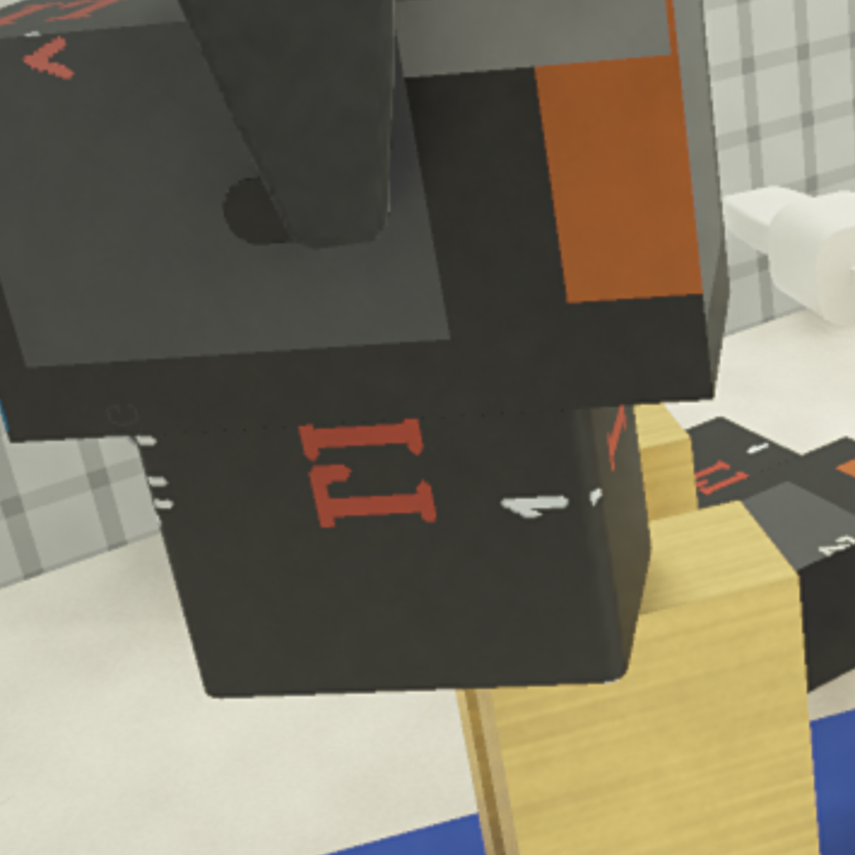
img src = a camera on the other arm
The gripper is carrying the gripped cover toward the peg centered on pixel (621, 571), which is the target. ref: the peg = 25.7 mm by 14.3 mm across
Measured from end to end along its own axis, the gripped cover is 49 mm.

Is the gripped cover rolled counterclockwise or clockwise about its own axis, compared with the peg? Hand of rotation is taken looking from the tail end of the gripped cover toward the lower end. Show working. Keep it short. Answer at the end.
Across its lower end, its midline runs from (246, 626) to (641, 608)
Matched to the peg, that would run from (234, 667) to (635, 569)
So it's rolled about 22° clockwise
=> Clockwise
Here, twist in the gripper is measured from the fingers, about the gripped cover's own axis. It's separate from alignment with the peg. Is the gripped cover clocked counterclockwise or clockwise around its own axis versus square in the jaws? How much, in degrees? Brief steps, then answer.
Across its lower end, its midline runs from (246, 626) to (641, 608)
Square in the fingers, that would run from (235, 651) to (640, 584)
So it's rolled about 13° clockwise
=> Clockwise, 13°
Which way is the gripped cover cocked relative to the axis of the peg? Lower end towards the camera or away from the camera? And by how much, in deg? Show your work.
If it were straight, the gripped cover would be seen about 59° from end-on
It's seen about 60° from end-on
Its tail end leans 60 - 59 = 1° away from the camera, so its lower end points towards the camera
=> Towards, 1°
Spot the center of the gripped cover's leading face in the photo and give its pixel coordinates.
(440, 617)
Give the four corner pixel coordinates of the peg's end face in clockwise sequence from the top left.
(453, 567), (739, 500), (798, 575), (483, 654)
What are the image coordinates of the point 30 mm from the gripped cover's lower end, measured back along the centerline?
(371, 260)
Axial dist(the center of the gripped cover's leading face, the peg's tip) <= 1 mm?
Yes
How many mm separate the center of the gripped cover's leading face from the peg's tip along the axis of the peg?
0.3 mm
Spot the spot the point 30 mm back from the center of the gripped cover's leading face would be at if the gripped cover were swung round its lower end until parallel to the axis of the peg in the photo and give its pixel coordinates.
(373, 260)
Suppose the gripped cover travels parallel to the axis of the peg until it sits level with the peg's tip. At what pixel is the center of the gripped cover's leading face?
(441, 620)
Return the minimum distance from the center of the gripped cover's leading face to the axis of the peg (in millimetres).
15.1 mm
